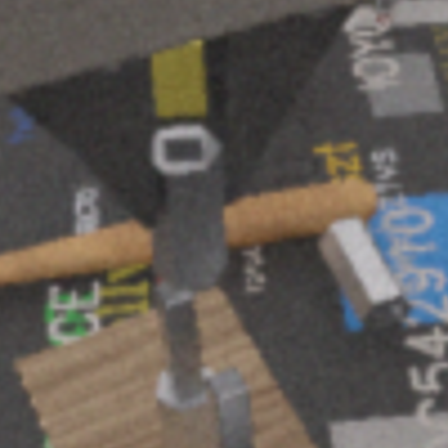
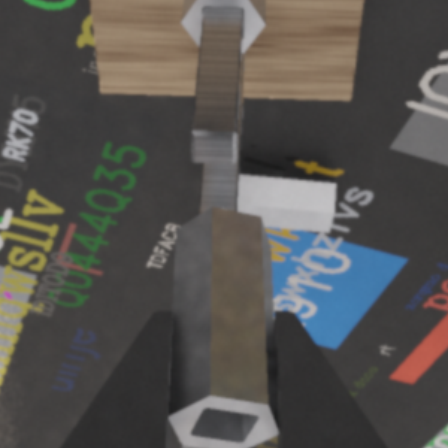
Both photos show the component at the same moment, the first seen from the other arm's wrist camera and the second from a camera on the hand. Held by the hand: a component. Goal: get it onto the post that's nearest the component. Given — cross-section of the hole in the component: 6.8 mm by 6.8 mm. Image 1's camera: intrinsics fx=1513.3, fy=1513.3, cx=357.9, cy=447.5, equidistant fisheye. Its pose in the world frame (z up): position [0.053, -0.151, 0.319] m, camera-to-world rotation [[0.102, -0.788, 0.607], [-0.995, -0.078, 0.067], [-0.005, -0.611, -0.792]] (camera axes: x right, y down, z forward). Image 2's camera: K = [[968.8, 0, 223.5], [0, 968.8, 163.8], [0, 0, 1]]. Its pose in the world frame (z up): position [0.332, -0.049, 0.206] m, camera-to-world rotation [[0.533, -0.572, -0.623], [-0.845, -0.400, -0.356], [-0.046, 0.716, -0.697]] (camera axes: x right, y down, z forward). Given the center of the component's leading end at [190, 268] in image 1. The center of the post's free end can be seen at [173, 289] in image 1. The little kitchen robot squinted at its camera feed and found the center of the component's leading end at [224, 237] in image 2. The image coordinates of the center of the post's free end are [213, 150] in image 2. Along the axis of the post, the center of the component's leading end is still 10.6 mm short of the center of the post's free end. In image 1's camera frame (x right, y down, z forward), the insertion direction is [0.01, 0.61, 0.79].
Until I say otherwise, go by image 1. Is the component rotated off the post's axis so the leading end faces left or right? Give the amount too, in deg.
3° left

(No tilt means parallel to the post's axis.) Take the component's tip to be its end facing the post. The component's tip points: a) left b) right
a

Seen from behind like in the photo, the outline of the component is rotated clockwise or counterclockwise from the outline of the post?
clockwise

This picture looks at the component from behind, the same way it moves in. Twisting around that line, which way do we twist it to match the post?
Counterclockwise.

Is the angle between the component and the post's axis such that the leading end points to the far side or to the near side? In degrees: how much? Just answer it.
1° to the near side

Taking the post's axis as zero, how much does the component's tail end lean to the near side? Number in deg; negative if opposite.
-1

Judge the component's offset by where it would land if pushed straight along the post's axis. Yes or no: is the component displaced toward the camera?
Yes

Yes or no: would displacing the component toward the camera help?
No

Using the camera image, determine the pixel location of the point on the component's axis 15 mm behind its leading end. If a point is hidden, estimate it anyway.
[186, 207]

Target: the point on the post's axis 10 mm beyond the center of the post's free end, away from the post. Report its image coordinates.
[168, 252]

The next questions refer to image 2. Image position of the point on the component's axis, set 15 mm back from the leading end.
[224, 328]

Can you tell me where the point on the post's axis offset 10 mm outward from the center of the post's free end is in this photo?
[209, 203]

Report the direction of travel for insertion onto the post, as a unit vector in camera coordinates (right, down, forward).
[0.05, -0.72, 0.70]

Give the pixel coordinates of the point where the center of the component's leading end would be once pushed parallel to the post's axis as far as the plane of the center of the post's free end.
[227, 180]

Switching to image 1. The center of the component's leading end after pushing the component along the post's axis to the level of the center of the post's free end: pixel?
[194, 307]

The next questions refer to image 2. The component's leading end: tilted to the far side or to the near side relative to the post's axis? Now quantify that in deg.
0°
